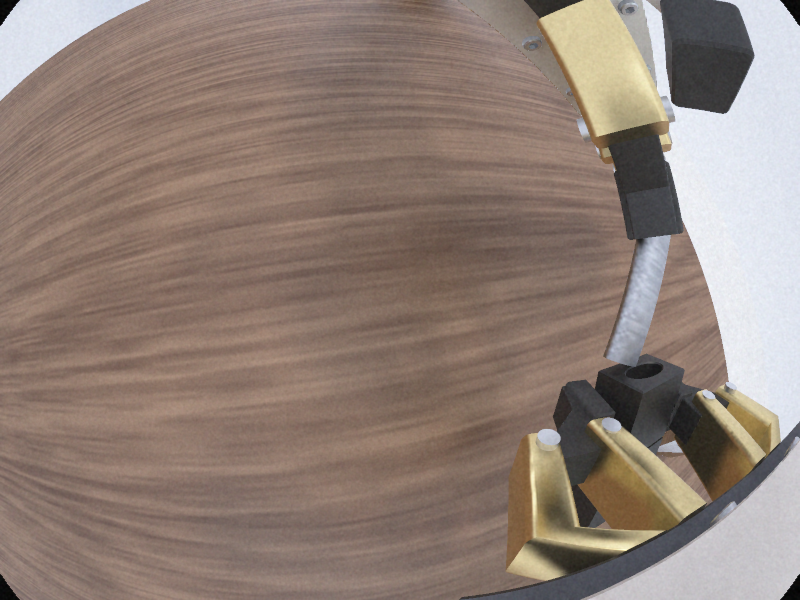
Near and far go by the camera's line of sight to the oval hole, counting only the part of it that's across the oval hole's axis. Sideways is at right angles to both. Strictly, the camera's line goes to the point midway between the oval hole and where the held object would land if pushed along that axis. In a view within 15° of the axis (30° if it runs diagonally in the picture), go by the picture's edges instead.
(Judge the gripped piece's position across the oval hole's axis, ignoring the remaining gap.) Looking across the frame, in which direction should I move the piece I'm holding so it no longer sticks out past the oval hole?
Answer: To the right.

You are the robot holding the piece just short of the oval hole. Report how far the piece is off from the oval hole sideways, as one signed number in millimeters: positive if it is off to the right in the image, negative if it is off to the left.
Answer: -7.1 mm

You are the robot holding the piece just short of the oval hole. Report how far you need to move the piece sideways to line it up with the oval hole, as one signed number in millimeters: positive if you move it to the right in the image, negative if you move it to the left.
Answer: +7.1 mm

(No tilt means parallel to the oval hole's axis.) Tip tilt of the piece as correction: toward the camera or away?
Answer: As correction, the tip should be tilted 16° away from the camera.

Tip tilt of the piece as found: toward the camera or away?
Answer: As found, the tip is tilted 16° toward the camera.

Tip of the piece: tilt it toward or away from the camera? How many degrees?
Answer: Away, 16°

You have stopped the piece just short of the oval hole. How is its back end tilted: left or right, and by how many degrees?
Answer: Right, 10°

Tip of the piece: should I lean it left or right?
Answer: Right.

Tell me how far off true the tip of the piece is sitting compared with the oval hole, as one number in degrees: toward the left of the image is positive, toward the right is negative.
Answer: 10°
